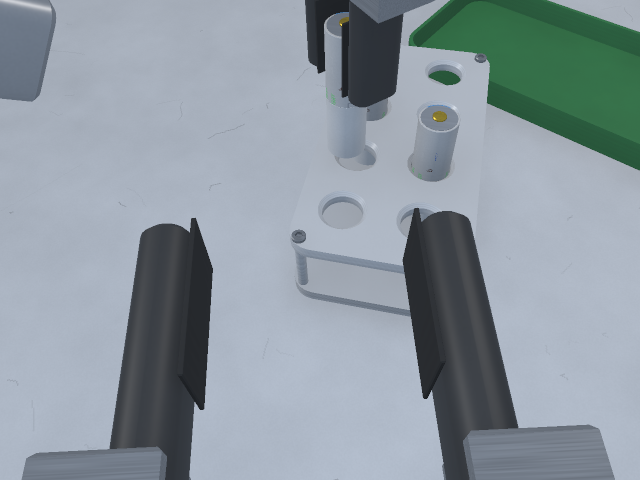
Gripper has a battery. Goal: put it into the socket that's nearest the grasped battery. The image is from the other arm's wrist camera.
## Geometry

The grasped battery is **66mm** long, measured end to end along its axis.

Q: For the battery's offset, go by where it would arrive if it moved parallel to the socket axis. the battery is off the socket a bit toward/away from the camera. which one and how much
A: toward, 1 mm
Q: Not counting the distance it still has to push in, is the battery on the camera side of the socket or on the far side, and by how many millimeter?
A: On the camera side, 1 mm.
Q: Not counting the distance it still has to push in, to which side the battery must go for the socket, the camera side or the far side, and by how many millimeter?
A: To the far side, 1 mm.
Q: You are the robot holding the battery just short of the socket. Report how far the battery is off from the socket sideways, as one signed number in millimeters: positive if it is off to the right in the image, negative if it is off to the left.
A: -6 mm
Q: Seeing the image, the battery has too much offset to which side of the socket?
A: The left
